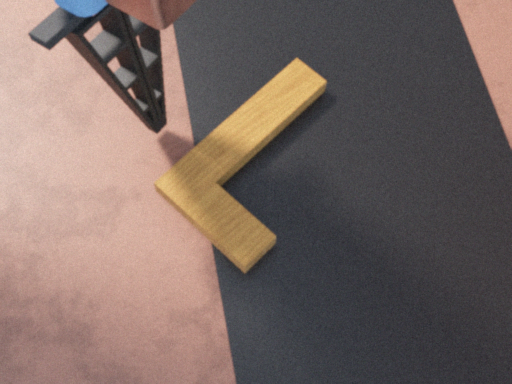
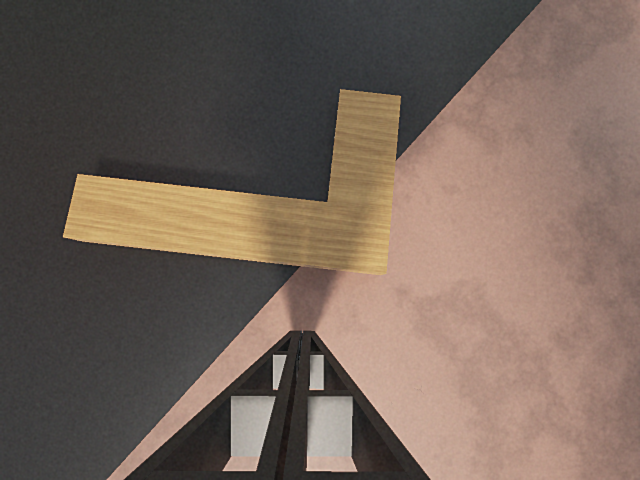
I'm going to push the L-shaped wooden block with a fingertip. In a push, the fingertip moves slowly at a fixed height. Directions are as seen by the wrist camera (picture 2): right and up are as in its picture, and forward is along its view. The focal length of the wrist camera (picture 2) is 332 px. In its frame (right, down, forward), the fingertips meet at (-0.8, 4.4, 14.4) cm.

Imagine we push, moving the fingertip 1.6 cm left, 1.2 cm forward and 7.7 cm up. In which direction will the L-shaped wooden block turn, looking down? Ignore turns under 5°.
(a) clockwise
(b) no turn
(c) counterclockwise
c
